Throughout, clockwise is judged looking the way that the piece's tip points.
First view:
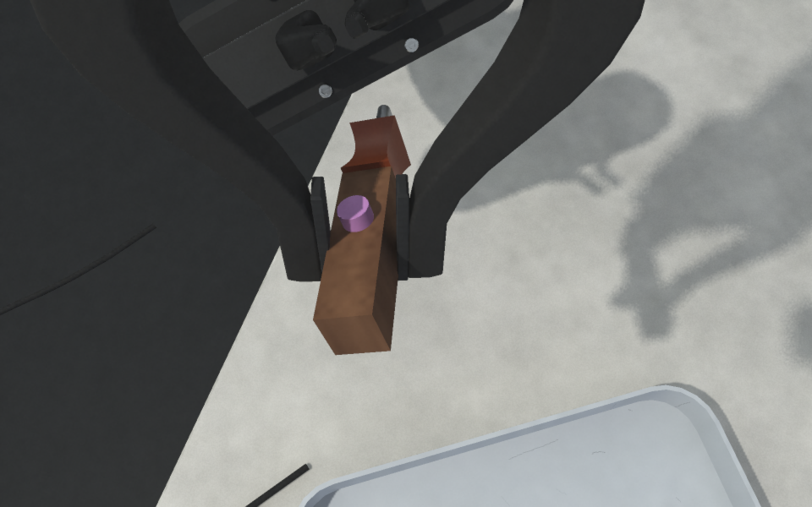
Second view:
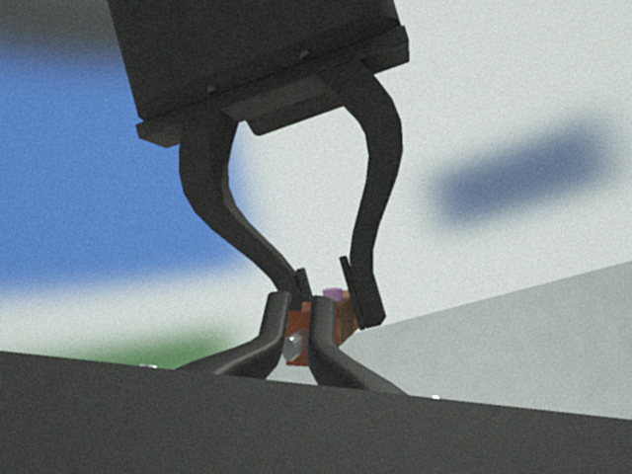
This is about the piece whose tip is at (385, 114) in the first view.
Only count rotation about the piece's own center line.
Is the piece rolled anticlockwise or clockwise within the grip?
anticlockwise
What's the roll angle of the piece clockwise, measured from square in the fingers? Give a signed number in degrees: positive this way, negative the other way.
-15
